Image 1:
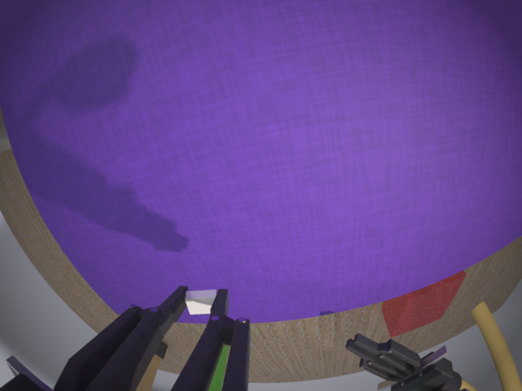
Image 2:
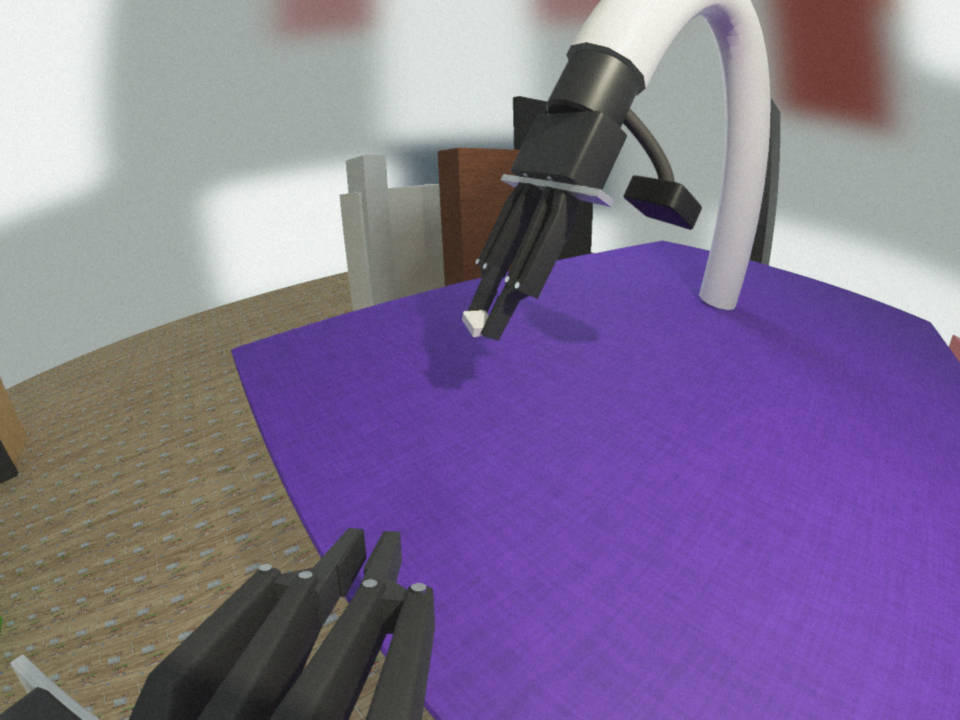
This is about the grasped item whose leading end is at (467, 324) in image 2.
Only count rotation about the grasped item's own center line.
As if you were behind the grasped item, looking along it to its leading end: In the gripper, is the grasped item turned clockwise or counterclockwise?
Counterclockwise
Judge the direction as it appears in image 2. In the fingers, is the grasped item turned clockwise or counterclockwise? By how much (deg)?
Clockwise, 11 degrees
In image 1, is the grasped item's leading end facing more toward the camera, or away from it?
Away
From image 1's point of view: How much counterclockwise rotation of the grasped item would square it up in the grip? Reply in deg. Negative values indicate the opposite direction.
-11
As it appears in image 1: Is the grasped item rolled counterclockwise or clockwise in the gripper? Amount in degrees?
Counterclockwise, 11 degrees
